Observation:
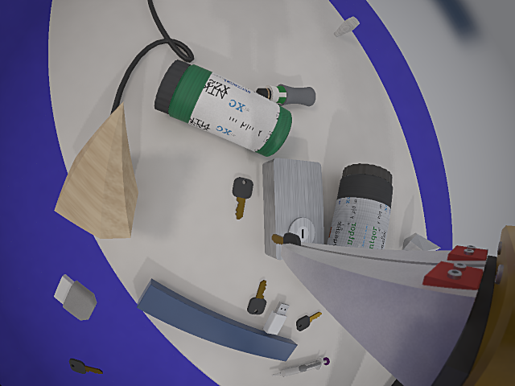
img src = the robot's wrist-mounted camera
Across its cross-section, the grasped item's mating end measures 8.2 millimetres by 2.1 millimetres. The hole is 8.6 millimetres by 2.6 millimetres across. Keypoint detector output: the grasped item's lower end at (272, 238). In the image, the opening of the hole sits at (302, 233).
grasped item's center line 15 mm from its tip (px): (281, 242)
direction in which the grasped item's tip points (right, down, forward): [-0.41, -0.02, 0.91]
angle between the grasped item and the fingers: 0 deg
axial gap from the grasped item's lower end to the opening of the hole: 2.6 mm
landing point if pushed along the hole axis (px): (271, 237)
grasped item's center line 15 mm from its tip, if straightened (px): (282, 240)
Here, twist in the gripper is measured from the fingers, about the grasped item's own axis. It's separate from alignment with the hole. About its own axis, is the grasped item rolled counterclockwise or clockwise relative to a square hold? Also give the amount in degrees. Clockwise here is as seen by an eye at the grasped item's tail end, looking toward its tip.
Can't tell exactly from this view: probably between 4 deg clockwise and 31 deg counterclockwise. A closer look or another angle would help.
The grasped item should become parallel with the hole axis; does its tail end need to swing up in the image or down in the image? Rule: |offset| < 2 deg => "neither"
up
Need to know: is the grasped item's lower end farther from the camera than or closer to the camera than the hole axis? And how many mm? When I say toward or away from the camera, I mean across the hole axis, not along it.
32.3 mm closer
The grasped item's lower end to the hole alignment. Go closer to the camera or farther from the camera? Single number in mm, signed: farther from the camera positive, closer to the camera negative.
+32.3
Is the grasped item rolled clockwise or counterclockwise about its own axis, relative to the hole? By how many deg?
Unclear from this view: somewhere between 8 deg clockwise and 27 deg counterclockwise. A closer look or another angle would help.
